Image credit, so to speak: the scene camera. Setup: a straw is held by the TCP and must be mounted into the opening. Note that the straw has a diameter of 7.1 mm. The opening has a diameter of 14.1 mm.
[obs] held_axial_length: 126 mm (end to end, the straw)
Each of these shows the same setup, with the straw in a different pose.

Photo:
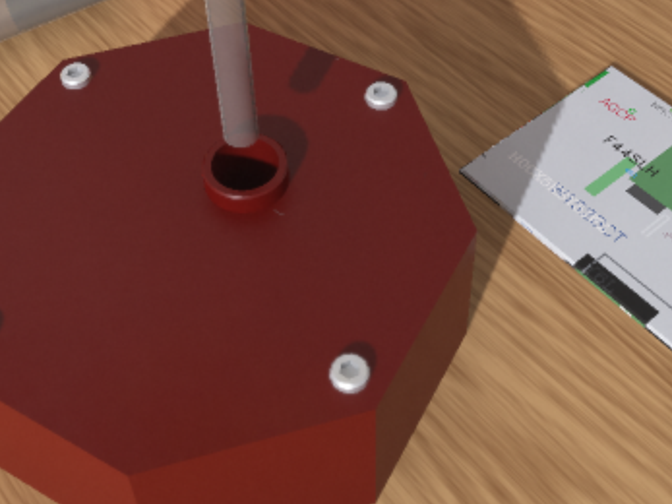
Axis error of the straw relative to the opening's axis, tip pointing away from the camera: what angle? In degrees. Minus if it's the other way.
0

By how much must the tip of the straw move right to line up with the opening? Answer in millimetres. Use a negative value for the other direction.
0
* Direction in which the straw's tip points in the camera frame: [0.05, 0.72, 0.69]

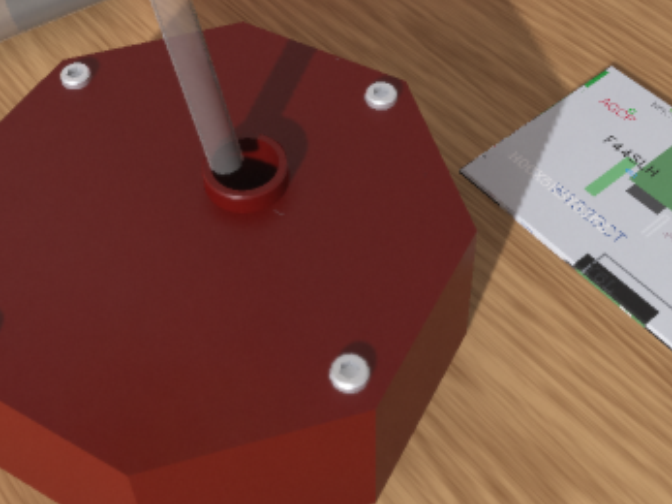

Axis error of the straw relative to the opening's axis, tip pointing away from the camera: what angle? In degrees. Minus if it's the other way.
+1

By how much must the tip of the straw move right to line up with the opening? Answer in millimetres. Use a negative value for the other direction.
+4
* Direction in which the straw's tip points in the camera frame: [0.17, 0.69, 0.70]

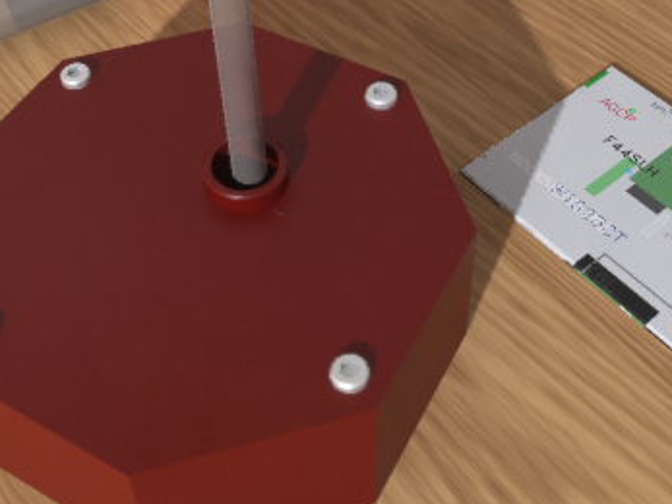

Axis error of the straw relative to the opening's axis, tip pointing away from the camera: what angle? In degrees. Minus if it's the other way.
0

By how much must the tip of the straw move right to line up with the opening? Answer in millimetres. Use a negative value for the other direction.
-1
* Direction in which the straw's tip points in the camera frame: [0.05, 0.72, 0.69]

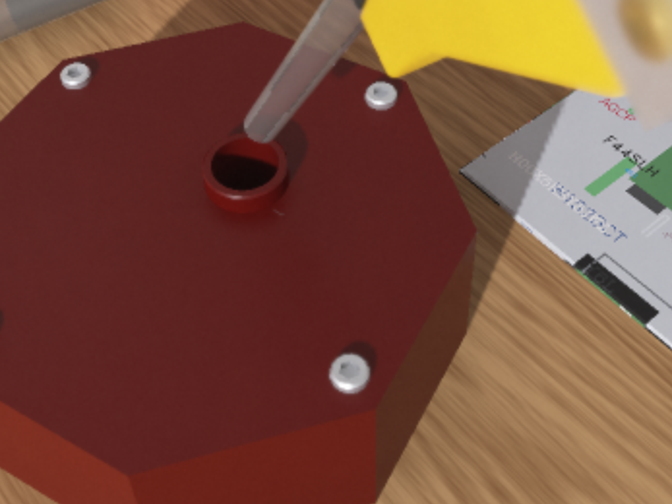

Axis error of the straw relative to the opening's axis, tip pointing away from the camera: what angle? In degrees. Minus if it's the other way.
+29

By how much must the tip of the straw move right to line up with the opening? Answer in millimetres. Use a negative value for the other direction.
-4
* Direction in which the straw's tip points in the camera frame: [-0.21, 0.31, 0.93]

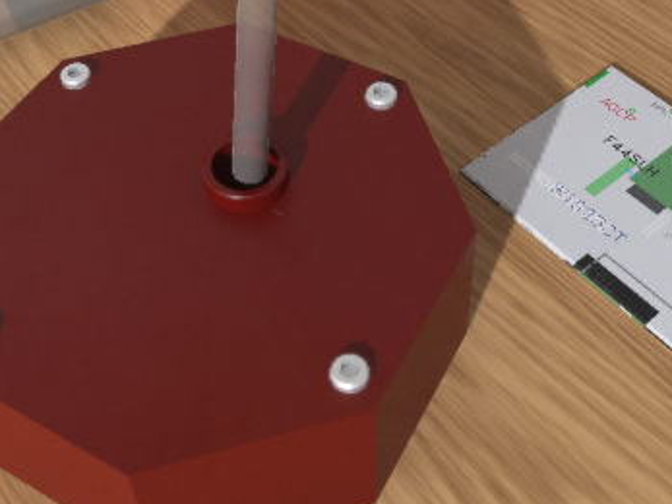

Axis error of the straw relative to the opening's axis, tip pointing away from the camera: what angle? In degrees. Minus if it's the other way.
-1

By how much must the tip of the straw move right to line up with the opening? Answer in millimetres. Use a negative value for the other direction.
-1
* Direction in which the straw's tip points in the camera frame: [-0.06, 0.74, 0.67]

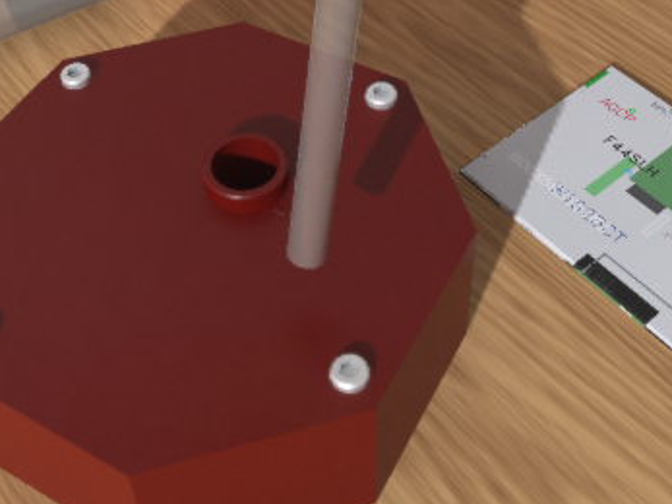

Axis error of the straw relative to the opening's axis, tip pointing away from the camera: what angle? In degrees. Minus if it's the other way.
-11

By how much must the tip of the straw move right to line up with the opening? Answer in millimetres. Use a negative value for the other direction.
-10
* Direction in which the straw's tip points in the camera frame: [-0.09, 0.85, 0.53]

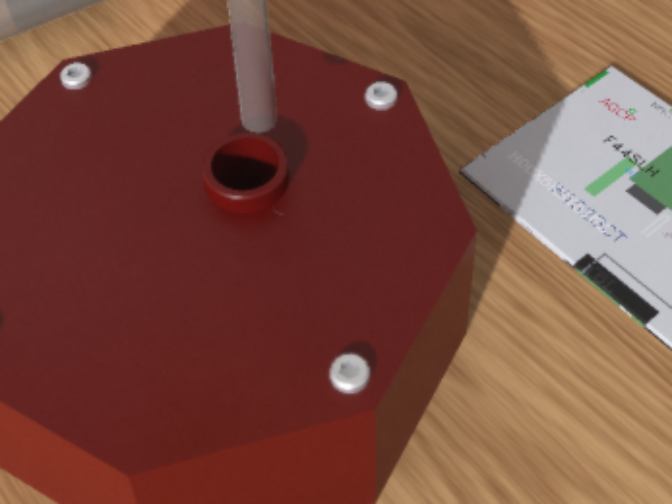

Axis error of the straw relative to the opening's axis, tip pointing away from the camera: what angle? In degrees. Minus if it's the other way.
0

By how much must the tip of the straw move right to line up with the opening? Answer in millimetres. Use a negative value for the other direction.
-4
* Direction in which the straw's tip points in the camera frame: [0.05, 0.72, 0.69]

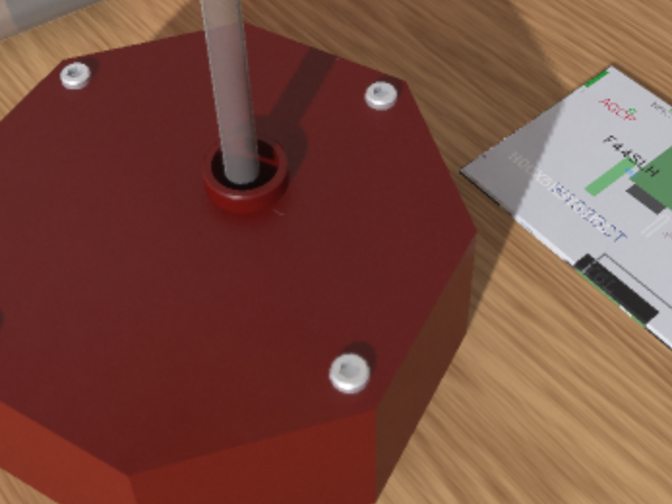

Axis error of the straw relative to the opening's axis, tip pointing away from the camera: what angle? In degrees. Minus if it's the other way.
0

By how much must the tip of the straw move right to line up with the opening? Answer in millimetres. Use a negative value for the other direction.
+1
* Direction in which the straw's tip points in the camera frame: [0.05, 0.72, 0.69]
